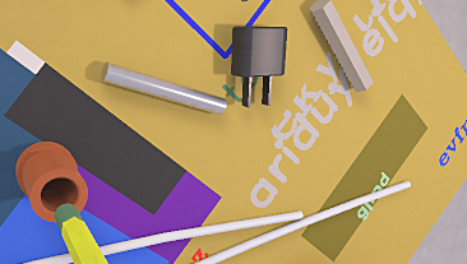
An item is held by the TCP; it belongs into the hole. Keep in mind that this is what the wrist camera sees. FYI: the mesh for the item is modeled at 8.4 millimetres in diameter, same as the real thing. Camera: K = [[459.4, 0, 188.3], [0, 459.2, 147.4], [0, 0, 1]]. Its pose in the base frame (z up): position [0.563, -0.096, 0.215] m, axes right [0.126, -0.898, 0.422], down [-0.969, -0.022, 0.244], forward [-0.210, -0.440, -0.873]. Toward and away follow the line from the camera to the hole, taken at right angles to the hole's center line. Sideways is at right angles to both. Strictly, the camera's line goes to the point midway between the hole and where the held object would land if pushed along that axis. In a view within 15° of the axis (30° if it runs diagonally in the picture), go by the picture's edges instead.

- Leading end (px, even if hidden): (65, 213)
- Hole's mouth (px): (59, 195)
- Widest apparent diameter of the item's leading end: 18 px
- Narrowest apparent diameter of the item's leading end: 16 px
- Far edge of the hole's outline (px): (67, 210)
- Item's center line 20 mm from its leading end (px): (77, 236)
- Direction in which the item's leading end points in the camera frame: [-0.42, -0.24, 0.87]
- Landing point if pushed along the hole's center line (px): (57, 196)
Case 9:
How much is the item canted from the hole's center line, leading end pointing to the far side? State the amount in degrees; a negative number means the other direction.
0.1
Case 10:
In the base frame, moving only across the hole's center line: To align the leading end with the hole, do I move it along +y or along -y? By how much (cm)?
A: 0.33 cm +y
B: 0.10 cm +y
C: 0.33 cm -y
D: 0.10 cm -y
D
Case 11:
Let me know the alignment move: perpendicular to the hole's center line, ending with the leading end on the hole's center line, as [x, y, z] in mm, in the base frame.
[0.3, -1.0, 0.0]
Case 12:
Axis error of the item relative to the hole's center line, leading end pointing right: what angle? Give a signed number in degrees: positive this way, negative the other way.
0.1
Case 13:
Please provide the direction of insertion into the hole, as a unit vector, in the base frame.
[0.00, 0.00, -1.00]
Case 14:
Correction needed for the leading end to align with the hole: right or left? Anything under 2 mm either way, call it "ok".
ok
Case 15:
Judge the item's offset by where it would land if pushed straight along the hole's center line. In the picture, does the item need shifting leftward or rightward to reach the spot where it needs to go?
It needs shifting rightward.
